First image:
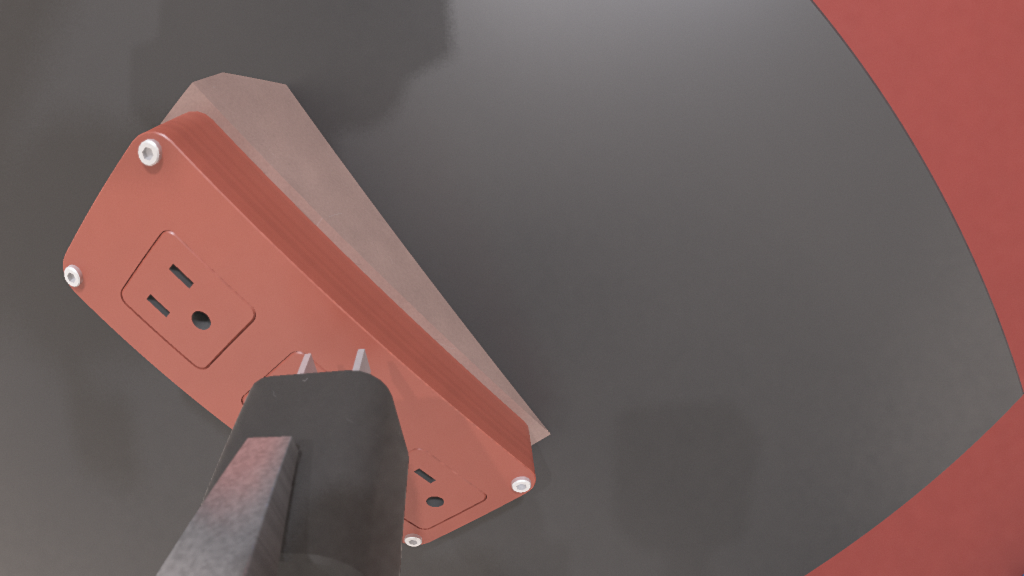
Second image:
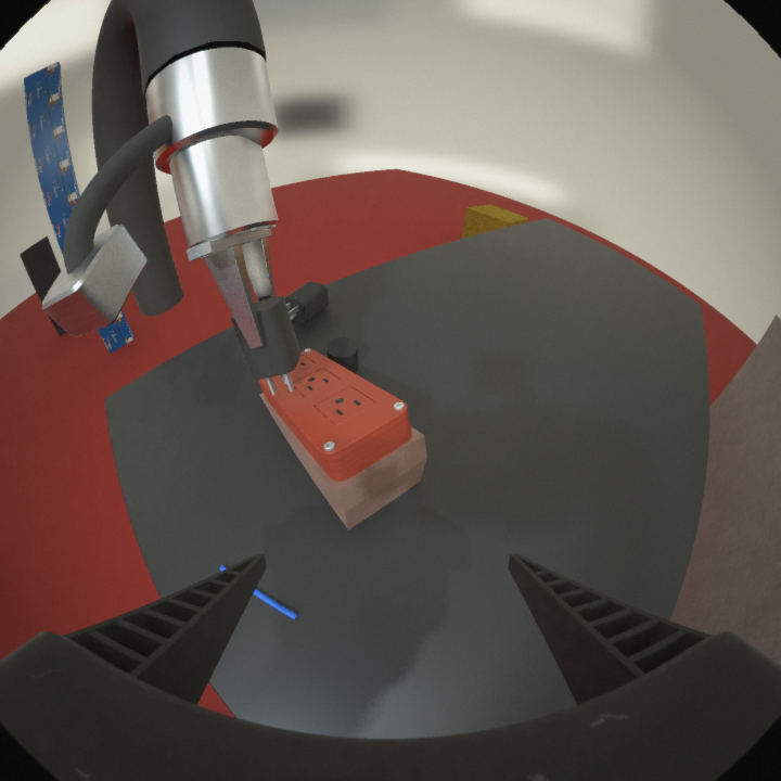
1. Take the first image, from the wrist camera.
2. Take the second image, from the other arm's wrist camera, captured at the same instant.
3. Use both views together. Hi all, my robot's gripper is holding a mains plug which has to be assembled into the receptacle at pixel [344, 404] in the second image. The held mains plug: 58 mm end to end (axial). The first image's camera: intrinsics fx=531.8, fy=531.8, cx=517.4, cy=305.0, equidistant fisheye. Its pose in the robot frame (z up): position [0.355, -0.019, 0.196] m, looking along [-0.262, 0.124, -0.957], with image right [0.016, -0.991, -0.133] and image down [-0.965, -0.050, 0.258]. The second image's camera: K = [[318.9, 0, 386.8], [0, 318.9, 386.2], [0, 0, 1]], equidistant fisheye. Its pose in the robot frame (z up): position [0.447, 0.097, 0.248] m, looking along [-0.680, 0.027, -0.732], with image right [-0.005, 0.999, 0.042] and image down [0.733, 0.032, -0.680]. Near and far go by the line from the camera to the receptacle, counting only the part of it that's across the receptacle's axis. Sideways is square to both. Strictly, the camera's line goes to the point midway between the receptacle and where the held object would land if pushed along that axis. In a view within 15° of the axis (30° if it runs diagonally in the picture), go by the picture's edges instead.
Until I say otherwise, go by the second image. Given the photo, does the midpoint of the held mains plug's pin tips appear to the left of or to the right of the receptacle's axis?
Left
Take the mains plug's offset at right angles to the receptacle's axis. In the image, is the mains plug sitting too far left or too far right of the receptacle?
Left
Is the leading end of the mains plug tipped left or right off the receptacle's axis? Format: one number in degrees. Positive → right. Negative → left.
0
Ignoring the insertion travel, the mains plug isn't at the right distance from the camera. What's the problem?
It's too far from the camera.
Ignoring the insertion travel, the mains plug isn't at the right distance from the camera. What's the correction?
Bring it closer to the camera.
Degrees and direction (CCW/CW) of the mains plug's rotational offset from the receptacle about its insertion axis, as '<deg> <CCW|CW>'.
34 CW
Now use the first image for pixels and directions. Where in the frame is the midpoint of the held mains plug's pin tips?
(343, 379)
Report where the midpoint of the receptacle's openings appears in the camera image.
(184, 305)
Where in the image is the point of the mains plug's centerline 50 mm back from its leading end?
(297, 568)
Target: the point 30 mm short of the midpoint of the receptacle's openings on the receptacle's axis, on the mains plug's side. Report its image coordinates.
(127, 380)
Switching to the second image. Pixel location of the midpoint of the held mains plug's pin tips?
(285, 387)
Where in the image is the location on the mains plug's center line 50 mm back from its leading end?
(261, 318)
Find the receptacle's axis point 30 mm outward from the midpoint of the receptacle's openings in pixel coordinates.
(331, 360)
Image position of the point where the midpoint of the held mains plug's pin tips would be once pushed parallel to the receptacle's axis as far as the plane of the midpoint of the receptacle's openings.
(289, 398)
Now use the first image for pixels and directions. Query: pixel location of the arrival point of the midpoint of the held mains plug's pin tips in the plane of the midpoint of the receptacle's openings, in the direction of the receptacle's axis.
(350, 356)
